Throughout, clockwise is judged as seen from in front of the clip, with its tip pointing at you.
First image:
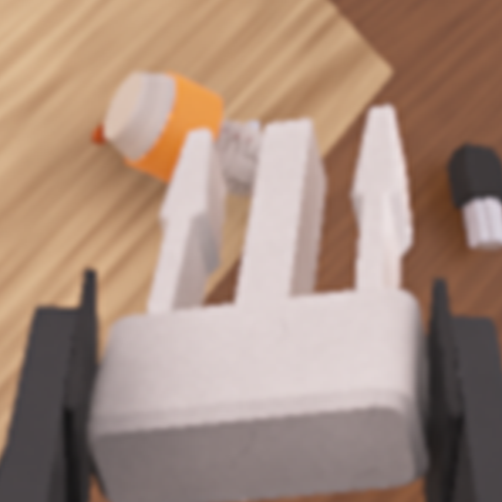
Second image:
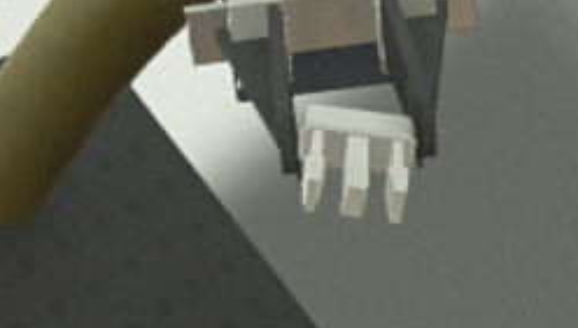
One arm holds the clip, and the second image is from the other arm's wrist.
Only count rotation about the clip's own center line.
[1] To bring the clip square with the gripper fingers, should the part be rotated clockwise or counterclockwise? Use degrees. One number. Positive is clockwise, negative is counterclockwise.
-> -14
